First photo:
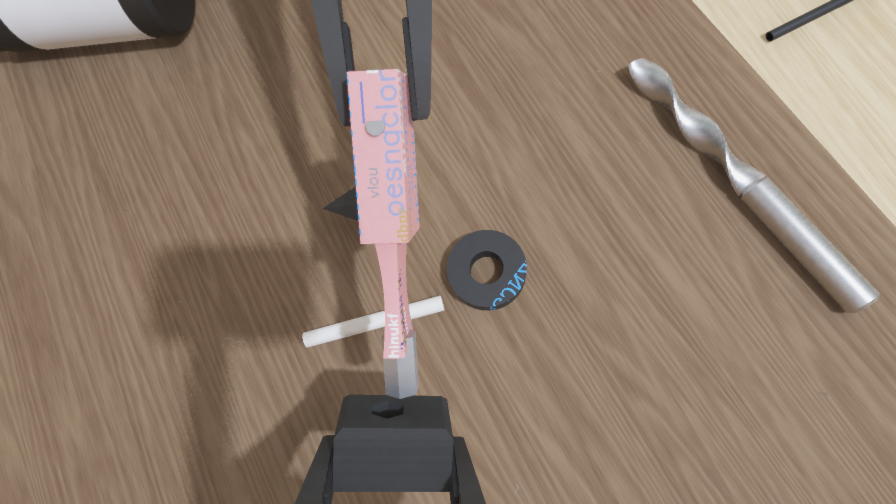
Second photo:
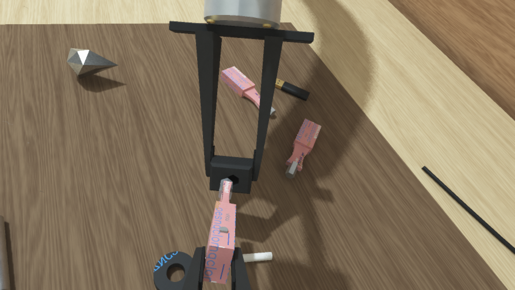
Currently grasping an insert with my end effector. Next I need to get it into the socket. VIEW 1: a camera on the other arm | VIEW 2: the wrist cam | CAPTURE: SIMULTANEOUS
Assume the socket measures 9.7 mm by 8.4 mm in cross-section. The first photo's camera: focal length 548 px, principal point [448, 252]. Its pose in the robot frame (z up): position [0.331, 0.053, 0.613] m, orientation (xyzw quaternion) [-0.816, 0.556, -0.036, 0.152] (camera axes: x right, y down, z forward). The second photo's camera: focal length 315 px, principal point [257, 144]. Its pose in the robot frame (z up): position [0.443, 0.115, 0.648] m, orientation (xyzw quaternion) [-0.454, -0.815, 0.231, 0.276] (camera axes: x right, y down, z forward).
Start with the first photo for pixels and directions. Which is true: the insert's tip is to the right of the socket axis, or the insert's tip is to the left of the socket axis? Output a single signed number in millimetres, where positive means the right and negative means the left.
4
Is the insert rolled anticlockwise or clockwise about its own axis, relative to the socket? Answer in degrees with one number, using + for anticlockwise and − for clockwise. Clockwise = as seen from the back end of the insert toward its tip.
-9
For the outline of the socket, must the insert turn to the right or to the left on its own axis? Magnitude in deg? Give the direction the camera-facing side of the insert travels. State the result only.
right, 9°
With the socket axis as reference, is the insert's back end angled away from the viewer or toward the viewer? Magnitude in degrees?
0°
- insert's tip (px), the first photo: [402, 391]
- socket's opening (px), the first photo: [387, 409]
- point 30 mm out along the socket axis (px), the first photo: [391, 300]
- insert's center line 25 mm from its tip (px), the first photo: [396, 300]
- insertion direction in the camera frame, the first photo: [-0.05, 0.98, 0.20]
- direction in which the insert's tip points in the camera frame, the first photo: [0.04, 0.98, 0.21]
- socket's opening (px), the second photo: [232, 180]
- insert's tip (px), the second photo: [226, 183]
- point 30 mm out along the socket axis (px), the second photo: [226, 202]
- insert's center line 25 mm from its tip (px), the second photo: [224, 202]
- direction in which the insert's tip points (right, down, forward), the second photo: [-0.04, -0.35, 0.94]
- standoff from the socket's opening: 5 mm
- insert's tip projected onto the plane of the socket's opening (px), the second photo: [227, 180]
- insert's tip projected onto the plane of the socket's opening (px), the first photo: [401, 410]
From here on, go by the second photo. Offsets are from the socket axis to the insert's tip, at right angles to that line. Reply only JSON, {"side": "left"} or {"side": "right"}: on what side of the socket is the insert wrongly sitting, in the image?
{"side": "left"}
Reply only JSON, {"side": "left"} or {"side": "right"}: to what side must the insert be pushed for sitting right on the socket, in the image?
{"side": "right"}
